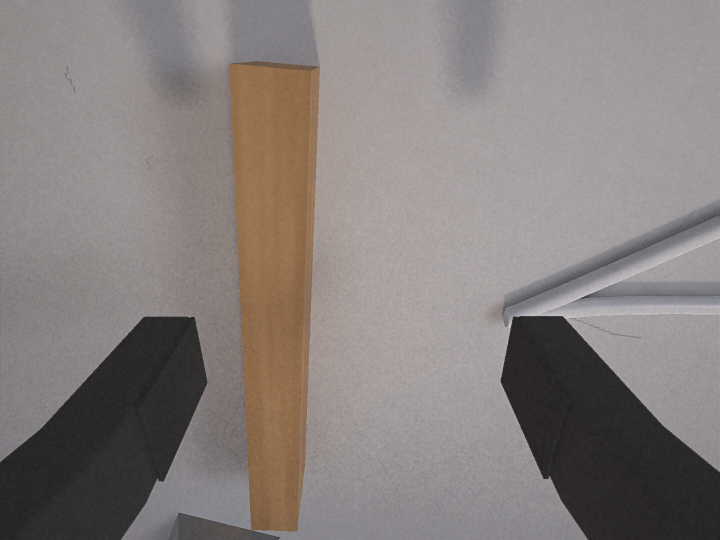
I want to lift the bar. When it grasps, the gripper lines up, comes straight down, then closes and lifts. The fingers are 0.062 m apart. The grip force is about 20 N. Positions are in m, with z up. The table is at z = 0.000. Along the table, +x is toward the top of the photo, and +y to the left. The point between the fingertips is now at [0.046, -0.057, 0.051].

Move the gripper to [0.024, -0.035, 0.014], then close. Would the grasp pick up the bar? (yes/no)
yes

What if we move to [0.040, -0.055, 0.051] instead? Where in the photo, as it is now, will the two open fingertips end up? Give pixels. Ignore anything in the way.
[198, 372] and [494, 371]

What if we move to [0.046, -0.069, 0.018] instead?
[284, 276] and [513, 276]

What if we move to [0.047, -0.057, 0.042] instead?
[213, 322] and [494, 322]

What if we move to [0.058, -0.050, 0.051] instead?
[156, 298] and [481, 298]
